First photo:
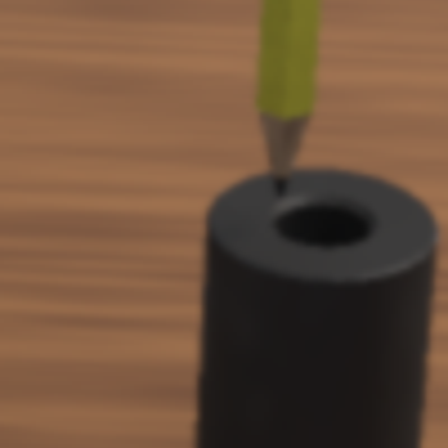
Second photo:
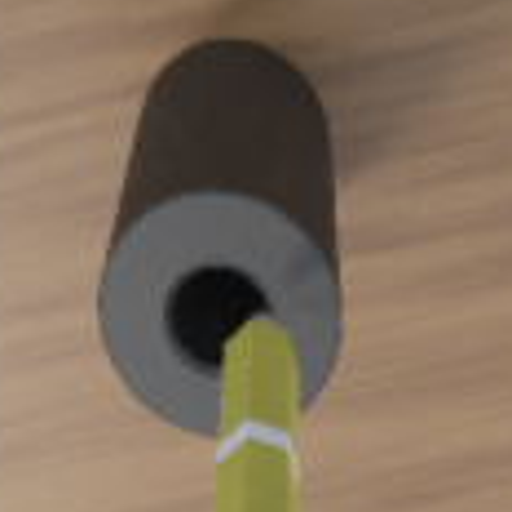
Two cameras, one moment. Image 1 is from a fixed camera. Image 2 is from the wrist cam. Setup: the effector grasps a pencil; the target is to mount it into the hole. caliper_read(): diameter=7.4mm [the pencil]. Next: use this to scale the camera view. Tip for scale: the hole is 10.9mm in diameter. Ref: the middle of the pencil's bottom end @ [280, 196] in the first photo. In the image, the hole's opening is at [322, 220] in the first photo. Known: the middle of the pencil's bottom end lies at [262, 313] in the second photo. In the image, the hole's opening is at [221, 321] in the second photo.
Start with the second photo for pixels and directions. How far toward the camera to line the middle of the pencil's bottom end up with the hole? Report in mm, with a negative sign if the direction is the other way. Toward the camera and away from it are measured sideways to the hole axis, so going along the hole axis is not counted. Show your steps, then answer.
The second photo: leading end at [262, 313], hole at [221, 321]
The first photo: leading end at [280, 196], hole at [322, 220]
Let g be the gap along the axis, d the offset away from the second photo's camera, and s the offset to the right in the second photo
s ≈ 4.3 mm
In the second photo it looks -1.4 mm out along the axis: 0.35 g + 0.94 d - 0.03 s = -1.4
In the first photo it looks 2.4 mm out along the axis: 0.88 g + 0.45 d + 0.14 s = 2.4
Solving: g = 3.4 mm, d = -2.6 mm
Answer: -2.6

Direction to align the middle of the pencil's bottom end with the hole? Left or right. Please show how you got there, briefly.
Leading end at [262, 313], hole at [221, 321]
Gap along the axis ≈ 3.4 mm
Pushed straight in, it lands at [263, 301]
Its miss has a component of 41.0 px right
Scale that way ≈ 9.45 px/mm
Offset = 41.0 / 9.45 = 4.3 mm
Answer: Left
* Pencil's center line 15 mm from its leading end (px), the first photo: [287, 75]
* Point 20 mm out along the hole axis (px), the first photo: [332, 60]
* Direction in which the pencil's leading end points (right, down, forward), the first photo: [-0.06, 0.84, 0.54]
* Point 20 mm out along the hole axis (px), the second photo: [215, 397]
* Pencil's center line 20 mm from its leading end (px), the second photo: [260, 390]
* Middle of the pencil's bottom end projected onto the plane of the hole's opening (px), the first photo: [278, 222]

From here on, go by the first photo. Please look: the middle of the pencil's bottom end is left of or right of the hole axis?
Left

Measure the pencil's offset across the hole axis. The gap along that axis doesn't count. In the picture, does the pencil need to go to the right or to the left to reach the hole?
It needs to go to the right.
